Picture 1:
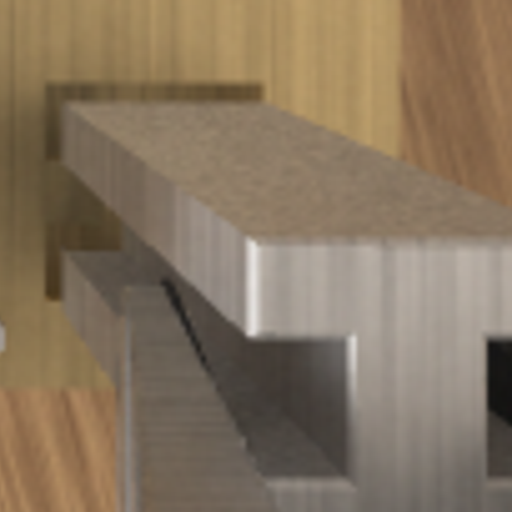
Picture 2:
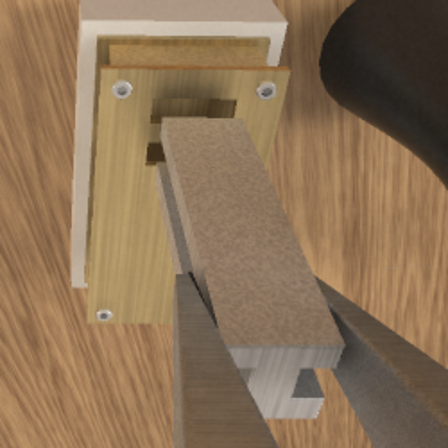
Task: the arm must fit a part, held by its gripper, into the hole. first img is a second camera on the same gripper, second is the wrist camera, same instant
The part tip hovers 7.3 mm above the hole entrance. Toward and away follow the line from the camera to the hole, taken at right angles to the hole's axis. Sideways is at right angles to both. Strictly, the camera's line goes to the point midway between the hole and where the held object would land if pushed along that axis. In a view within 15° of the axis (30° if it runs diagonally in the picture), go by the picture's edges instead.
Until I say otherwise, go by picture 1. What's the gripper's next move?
It's lined up and straight, so push it straight in.
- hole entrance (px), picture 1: (154, 192)
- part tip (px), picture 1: (165, 206)
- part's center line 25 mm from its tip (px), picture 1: (231, 259)
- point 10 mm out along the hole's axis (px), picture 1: (176, 210)
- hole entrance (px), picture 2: (189, 133)
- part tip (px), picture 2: (196, 149)
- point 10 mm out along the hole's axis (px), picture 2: (196, 155)
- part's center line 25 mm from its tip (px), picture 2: (217, 213)
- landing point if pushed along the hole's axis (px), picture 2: (191, 133)
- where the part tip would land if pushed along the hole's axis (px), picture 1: (149, 193)
